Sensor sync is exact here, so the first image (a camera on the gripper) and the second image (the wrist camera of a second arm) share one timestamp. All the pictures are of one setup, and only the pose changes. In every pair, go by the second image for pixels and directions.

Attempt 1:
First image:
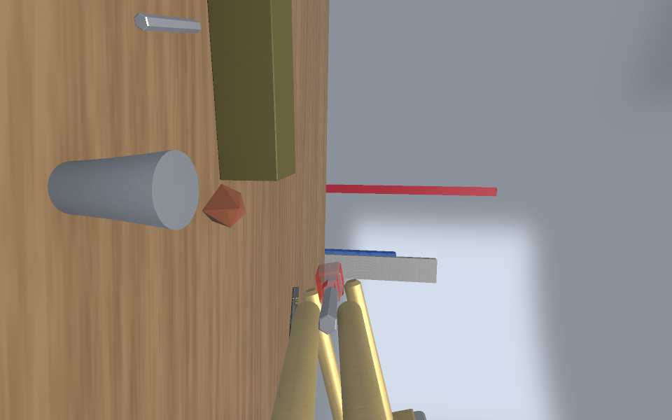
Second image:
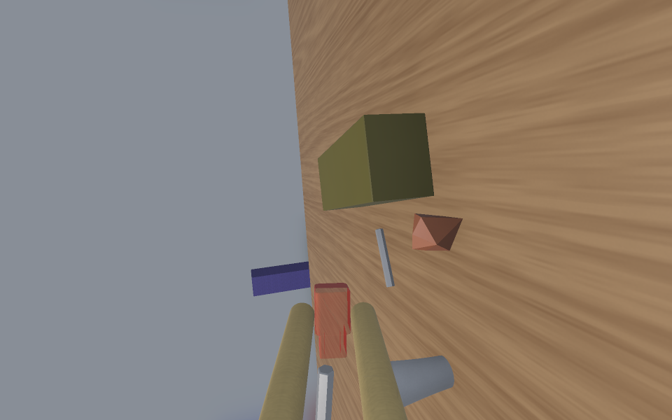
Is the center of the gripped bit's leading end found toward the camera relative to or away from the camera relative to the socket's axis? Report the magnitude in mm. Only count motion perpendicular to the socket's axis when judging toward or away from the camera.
2.2 mm away
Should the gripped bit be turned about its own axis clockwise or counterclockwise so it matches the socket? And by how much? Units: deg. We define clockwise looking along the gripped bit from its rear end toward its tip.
9.8 degrees counterclockwise
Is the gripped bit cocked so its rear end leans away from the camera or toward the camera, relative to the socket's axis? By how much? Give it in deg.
9.5 degrees away
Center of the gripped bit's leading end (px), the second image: (325, 369)
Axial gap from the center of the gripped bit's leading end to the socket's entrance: 7.5 mm

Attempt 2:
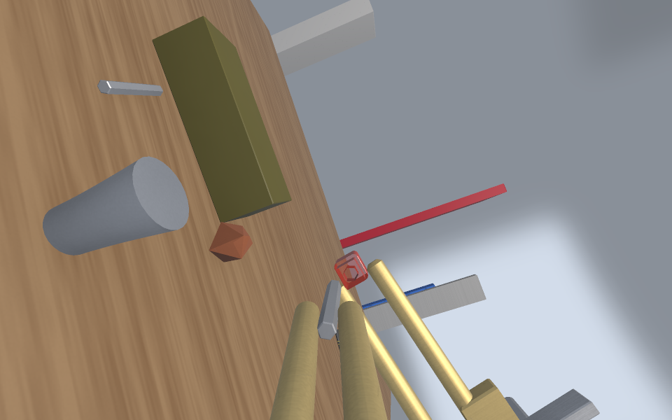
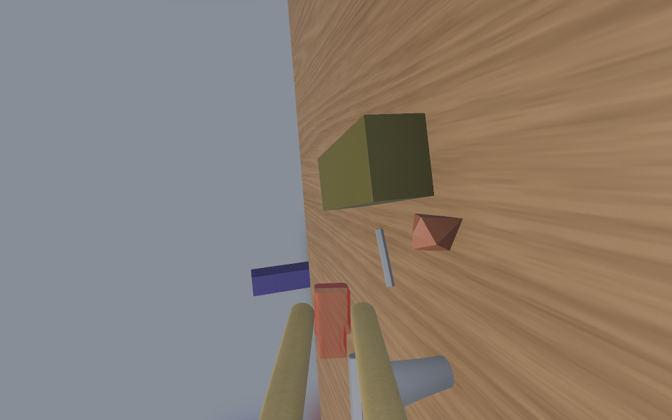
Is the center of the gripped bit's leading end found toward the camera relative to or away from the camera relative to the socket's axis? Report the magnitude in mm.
0.3 mm away
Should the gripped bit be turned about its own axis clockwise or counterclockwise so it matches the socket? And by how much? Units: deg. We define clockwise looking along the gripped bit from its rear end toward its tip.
9.1 degrees counterclockwise
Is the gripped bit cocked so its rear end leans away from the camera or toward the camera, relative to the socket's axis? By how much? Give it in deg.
5.1 degrees toward
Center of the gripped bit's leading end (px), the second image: (355, 355)
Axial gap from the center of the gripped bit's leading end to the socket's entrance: 1.5 mm
